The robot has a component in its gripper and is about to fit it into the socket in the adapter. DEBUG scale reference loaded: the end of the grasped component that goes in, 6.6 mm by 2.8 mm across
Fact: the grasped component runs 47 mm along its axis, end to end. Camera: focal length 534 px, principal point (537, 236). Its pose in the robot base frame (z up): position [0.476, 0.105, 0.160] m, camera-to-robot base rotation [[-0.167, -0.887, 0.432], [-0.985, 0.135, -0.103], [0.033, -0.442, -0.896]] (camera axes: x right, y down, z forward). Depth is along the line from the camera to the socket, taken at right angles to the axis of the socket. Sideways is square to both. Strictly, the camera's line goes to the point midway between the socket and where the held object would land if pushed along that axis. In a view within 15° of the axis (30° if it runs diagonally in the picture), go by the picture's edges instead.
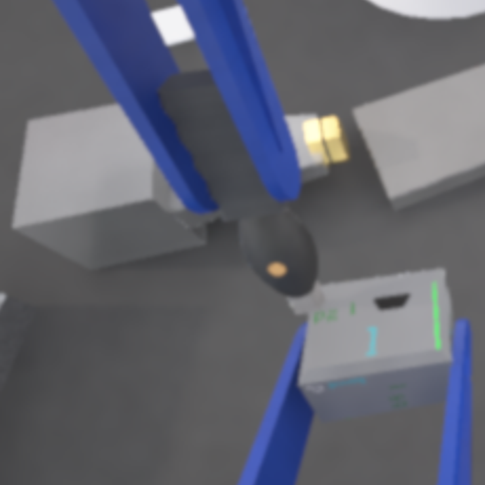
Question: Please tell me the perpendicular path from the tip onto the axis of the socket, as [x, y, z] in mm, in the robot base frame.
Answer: [-1.1, -16.0, 0.1]
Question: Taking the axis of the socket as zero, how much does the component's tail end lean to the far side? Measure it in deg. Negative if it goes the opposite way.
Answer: +6
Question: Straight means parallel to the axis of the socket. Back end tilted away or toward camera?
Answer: away
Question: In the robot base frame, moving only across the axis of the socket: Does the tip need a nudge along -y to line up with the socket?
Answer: yes
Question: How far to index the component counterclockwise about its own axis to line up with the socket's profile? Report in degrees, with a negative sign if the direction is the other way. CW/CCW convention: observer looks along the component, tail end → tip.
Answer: -1
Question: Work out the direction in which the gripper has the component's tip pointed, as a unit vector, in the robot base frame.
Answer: [-0.42, -0.02, -0.91]
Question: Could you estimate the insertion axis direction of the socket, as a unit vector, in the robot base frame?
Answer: [-0.33, 0.02, -0.94]
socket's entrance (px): (391, 302)
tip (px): (308, 307)
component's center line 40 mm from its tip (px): (219, 122)
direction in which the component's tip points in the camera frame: [0.06, 0.77, 0.64]
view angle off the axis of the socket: 41°
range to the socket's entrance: 11.0 cm
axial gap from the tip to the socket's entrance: 0.4 mm
